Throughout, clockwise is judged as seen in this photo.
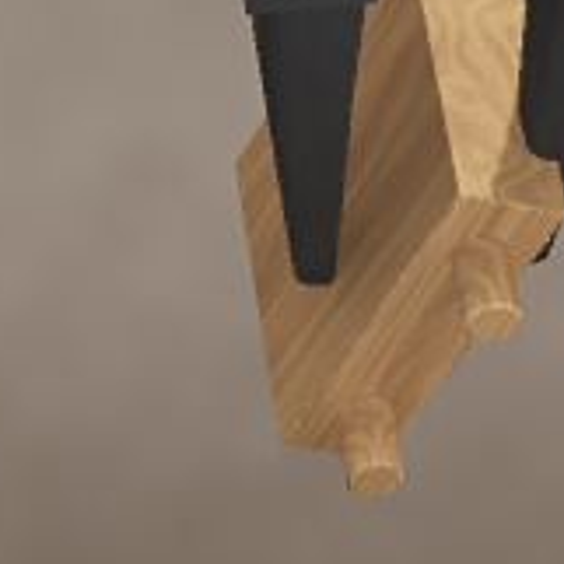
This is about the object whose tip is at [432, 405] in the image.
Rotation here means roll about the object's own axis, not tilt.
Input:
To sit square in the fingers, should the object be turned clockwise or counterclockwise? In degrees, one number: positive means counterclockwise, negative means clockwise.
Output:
+23
